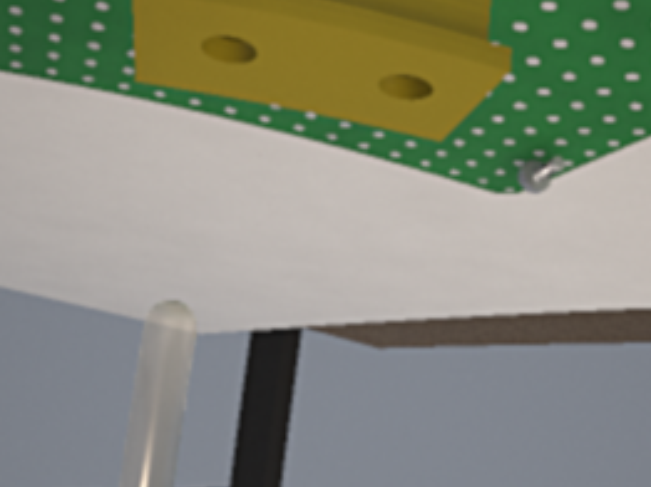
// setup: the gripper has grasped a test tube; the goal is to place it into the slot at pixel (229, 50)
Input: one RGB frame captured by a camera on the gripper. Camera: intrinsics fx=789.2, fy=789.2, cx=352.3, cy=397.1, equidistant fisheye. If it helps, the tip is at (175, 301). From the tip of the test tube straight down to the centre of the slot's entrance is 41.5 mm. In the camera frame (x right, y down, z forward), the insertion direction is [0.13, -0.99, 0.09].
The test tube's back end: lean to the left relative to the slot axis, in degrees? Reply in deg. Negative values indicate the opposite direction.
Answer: 1
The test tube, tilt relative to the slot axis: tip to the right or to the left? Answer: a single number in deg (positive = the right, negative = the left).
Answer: 1
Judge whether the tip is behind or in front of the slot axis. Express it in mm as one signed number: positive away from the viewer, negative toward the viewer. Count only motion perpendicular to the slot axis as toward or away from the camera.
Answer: 12.6
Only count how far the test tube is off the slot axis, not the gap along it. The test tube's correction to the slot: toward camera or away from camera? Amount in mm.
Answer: Toward camera, 12.6 mm.
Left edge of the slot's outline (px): (201, 45)
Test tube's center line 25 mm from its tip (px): (151, 449)
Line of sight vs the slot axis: 61°
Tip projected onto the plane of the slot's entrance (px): (216, 81)
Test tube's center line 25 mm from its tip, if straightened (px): (153, 449)
